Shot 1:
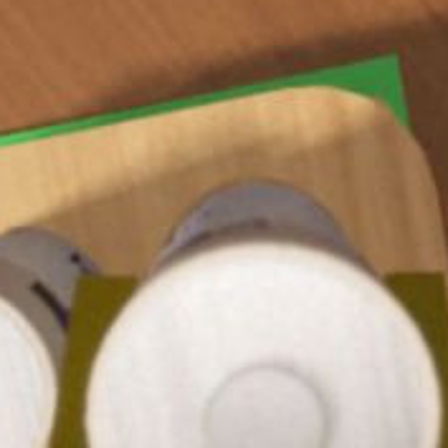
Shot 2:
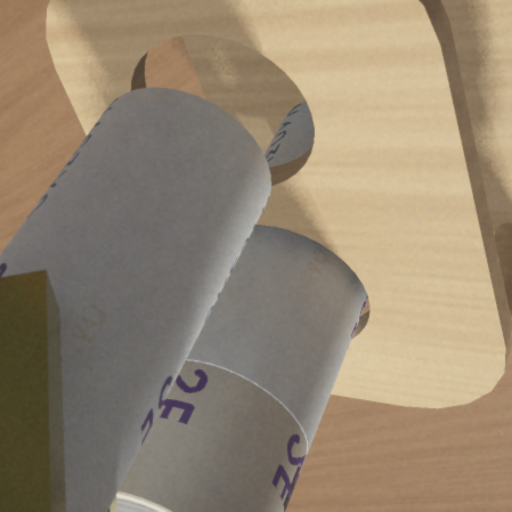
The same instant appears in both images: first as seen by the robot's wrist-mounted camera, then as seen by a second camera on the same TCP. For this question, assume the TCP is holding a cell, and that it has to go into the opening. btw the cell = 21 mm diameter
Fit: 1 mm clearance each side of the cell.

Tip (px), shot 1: (259, 275)
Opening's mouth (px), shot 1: (257, 273)
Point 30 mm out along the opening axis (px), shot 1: (257, 310)
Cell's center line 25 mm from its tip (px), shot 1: (260, 307)
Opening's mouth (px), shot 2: (218, 115)
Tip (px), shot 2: (183, 159)
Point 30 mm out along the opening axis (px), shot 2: (108, 297)
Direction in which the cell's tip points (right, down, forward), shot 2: [0.49, -0.64, 0.60]
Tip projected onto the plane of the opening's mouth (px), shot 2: (211, 113)
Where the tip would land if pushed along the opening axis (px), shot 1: (259, 266)
